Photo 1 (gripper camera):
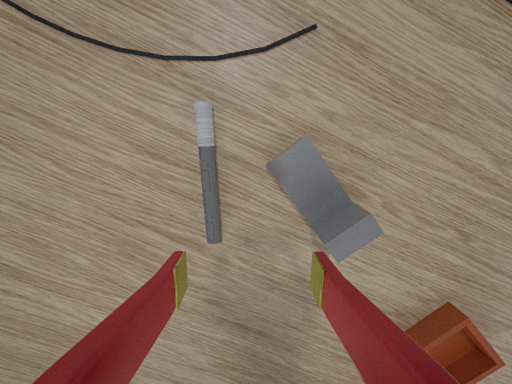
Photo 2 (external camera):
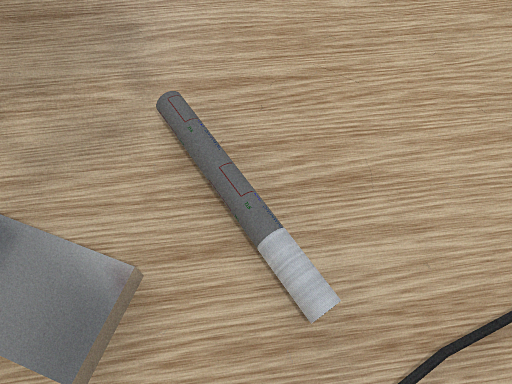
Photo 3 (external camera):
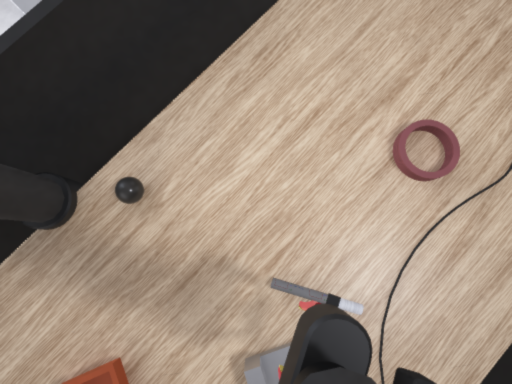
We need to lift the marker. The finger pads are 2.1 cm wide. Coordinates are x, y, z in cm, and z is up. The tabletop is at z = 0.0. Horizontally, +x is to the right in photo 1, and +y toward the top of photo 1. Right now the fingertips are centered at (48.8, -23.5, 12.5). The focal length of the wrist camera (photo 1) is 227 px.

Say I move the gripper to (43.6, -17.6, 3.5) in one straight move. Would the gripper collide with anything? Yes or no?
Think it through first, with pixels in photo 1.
Path of the gripper's tip: (249, 269) to (190, 150)
Height above the table: 12.5 cm to 3.5 cm
Nothing is in the way.
Answer: No

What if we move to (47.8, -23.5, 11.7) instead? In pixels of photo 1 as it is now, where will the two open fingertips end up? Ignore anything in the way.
(174, 261) and (291, 261)

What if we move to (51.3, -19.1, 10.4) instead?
(235, 180) and (348, 181)

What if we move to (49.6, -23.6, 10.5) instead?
(209, 252) and (315, 252)

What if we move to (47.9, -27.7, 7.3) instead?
(197, 280) and (280, 280)

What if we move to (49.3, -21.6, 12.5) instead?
(194, 236) and (322, 236)

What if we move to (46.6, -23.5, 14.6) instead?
(126, 295) and (276, 295)

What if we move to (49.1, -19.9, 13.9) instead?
(180, 211) and (330, 213)

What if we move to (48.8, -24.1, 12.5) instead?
(187, 278) and (310, 278)
